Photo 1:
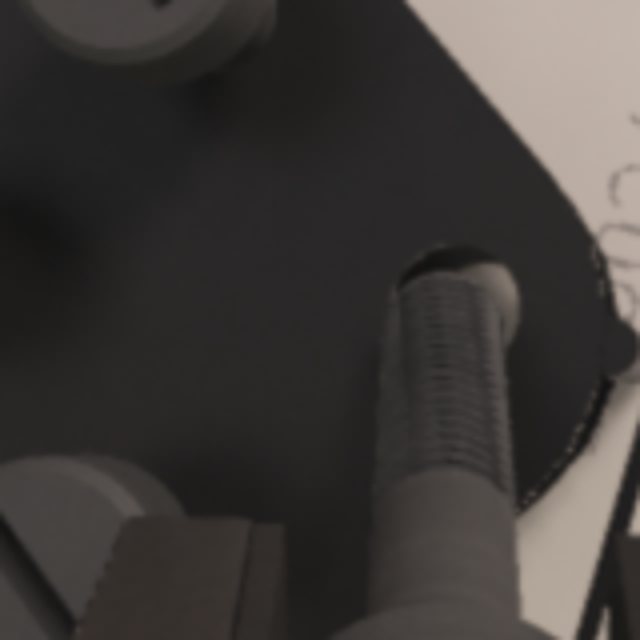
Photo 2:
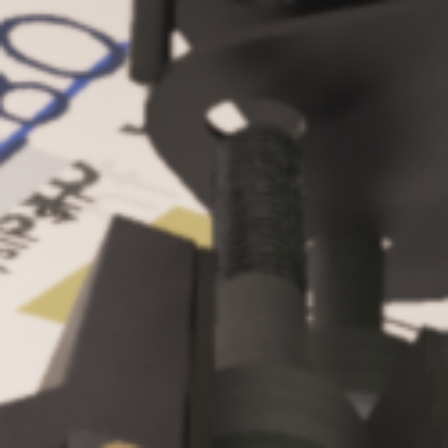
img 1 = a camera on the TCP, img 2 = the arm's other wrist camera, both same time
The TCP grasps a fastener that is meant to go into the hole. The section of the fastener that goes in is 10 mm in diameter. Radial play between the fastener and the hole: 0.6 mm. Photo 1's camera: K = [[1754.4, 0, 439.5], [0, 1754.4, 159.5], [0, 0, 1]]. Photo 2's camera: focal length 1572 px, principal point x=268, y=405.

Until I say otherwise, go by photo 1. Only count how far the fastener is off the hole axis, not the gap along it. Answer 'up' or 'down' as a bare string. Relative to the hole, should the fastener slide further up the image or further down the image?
up

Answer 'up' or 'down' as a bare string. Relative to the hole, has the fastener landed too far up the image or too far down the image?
down

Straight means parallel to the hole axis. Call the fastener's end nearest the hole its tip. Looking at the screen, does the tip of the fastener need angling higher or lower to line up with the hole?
Lower

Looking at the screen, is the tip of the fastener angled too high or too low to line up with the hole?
Too high

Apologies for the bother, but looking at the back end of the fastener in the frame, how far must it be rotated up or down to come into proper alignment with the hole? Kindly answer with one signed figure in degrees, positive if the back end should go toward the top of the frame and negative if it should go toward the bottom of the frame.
+31°

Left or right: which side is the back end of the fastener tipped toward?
Right

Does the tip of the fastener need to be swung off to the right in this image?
Yes.

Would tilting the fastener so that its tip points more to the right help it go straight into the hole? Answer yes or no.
yes
